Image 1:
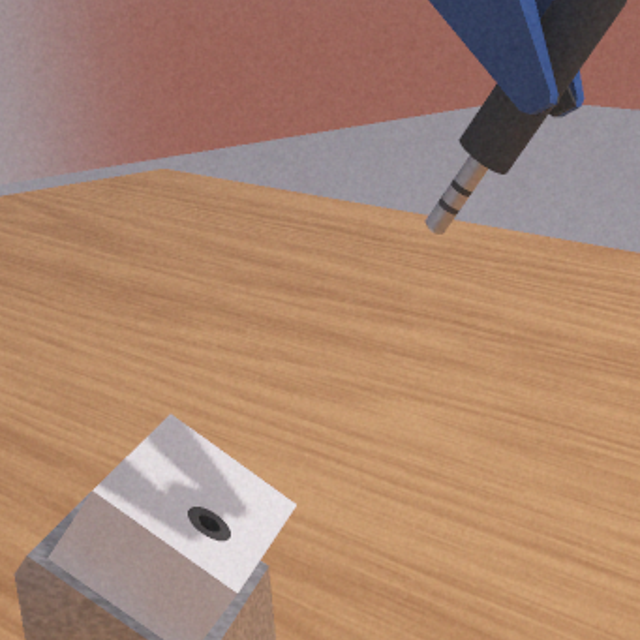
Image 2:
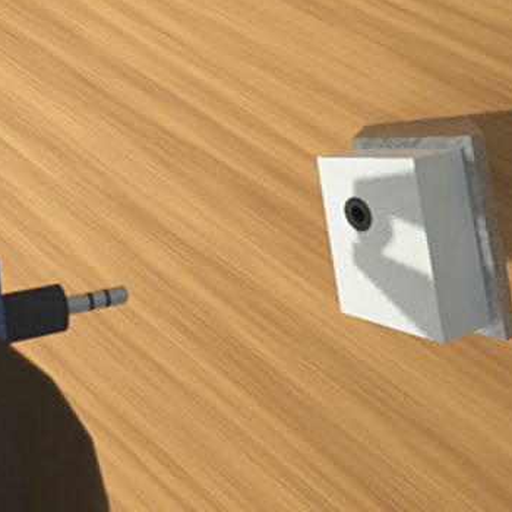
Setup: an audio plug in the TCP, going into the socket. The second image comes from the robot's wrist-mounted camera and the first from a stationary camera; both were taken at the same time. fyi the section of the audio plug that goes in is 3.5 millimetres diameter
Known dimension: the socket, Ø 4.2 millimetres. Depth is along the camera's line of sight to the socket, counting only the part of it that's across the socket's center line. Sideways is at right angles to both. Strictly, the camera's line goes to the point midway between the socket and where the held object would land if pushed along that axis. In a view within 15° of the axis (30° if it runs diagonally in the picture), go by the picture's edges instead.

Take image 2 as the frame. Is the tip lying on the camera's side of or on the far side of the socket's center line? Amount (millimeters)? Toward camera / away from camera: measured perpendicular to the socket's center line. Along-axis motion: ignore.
2.6 mm to the far side
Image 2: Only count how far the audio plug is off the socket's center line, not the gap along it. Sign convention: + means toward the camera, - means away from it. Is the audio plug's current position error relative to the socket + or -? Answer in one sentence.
The error is -.
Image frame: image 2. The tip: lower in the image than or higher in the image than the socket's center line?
Lower
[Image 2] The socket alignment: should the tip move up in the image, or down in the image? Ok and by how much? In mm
3.8 mm up
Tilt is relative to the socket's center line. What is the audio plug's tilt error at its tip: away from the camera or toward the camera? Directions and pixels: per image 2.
The tip is off by 2° away from the camera.
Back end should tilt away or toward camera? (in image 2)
away
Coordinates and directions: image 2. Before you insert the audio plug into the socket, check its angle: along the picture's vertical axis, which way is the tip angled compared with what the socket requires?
Down
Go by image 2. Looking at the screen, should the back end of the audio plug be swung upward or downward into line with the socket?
downward
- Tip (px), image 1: (432, 229)
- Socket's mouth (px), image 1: (209, 524)
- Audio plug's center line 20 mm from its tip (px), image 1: (506, 123)
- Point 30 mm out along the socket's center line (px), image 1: (305, 390)
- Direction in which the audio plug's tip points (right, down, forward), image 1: [-0.55, 0.69, 0.46]
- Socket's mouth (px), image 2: (357, 214)
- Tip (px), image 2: (125, 294)
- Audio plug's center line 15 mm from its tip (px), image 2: (55, 308)
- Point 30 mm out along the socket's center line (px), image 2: (257, 239)
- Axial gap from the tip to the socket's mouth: 62.5 mm
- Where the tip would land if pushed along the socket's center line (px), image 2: (355, 231)
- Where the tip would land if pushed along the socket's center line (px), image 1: (223, 519)
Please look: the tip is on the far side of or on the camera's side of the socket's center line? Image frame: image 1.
Far side
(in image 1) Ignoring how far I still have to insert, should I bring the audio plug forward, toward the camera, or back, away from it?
I should bring it forward.
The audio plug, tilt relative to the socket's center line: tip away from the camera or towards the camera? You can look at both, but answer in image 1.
Away
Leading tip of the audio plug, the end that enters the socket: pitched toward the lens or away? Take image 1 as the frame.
Away
